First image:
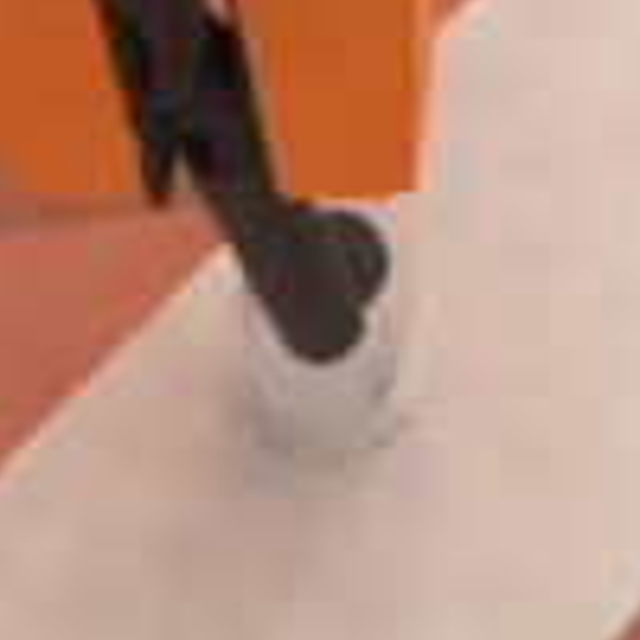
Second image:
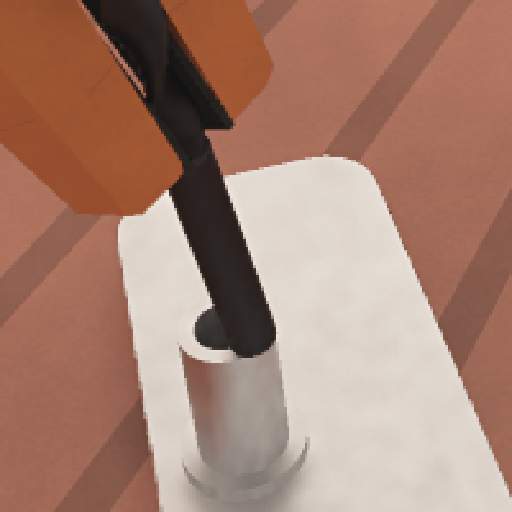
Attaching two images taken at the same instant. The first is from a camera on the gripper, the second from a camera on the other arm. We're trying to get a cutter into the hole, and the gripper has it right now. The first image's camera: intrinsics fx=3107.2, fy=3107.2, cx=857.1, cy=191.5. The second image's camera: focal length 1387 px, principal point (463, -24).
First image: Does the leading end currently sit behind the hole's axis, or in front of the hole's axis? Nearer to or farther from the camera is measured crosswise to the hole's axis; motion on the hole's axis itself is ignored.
in front
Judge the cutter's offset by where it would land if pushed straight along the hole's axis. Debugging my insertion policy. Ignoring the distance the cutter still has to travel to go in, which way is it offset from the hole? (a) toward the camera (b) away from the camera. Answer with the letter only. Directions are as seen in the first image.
a
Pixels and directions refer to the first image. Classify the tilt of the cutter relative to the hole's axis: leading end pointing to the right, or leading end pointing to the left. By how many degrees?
11 deg right
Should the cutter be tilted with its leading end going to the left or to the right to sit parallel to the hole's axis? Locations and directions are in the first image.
left
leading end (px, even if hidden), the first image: (322, 326)
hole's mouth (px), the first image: (331, 261)
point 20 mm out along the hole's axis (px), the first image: (341, 140)
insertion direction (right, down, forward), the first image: [-0.18, 0.36, 0.92]
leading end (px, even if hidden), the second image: (253, 339)
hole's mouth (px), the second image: (225, 326)
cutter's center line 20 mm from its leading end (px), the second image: (208, 217)
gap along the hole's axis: 0.5 mm
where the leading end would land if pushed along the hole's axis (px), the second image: (254, 342)
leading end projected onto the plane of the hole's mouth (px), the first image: (322, 328)
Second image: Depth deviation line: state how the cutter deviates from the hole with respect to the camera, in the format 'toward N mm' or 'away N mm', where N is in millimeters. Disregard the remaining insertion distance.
toward 3.4 mm
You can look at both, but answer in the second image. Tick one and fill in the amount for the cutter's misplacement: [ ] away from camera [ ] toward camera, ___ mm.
Toward camera, 3.4 mm
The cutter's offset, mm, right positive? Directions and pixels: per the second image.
2.7 mm
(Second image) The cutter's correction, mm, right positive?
-2.7 mm
